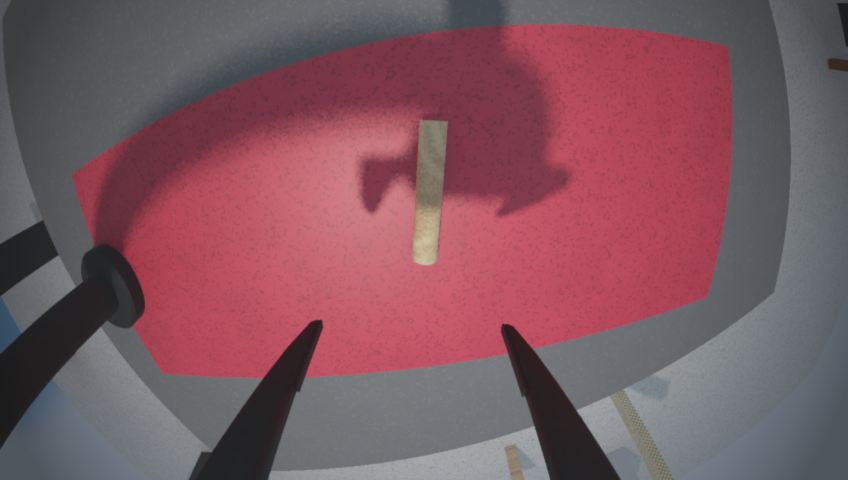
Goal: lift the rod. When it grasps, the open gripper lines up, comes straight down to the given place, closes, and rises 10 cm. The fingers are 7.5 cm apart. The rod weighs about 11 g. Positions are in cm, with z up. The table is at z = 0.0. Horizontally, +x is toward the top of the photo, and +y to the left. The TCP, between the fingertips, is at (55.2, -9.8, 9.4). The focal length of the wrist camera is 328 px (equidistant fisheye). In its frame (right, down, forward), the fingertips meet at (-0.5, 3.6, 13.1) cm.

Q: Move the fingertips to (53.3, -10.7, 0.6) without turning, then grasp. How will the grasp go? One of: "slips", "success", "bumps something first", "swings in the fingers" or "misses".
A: misses
